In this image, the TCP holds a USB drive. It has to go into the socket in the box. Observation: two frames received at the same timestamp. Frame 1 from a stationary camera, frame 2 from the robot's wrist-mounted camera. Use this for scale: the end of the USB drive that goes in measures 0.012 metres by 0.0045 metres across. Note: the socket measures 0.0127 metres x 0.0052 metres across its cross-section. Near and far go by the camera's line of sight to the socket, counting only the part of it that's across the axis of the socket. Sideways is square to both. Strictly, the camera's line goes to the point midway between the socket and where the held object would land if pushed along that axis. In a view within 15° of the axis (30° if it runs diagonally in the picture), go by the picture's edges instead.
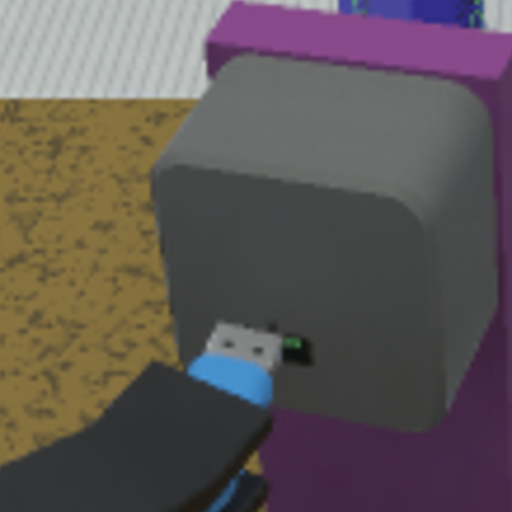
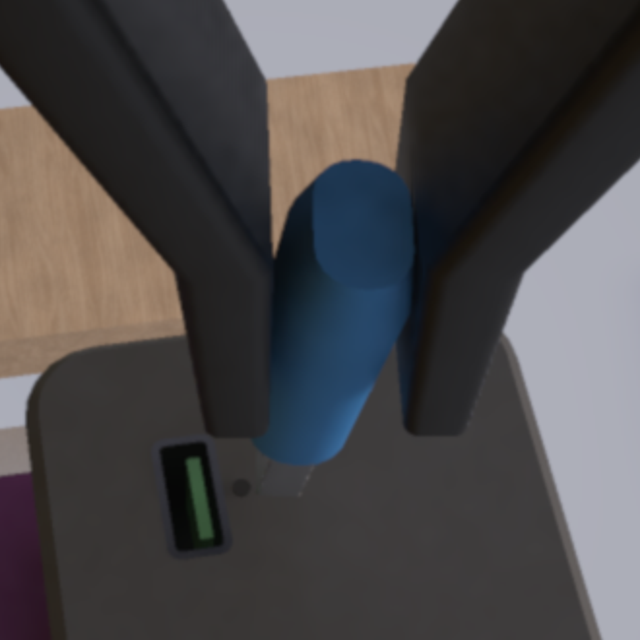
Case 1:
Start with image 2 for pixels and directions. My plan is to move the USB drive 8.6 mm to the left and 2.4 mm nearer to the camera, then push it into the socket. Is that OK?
No. Tilt the USB drive's rear end 6° to the left and 6° further from the camera, pivoting on its tip. Roll it 9° anticlockwise, as seen from its rear end. Then make that move, and guide it straight in.

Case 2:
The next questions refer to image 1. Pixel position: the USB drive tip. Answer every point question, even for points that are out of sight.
(250, 338)

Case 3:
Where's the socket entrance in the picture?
(275, 346)

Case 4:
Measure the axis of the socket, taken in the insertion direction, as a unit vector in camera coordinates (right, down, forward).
[0.39, -0.64, 0.66]

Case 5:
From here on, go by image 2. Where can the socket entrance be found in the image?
(191, 495)

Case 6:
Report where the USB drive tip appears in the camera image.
(277, 441)

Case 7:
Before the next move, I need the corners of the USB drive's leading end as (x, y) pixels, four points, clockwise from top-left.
(255, 387), (297, 389), (300, 497), (255, 496)

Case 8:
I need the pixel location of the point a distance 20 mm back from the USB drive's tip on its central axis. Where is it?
(309, 359)

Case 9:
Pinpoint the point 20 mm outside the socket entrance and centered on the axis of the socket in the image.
(191, 401)

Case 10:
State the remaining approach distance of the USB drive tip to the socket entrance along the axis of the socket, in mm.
8.6 mm

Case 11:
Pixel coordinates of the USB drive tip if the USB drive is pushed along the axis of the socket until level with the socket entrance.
(273, 480)

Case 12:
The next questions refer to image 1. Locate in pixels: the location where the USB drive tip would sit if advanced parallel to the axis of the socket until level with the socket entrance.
(268, 307)
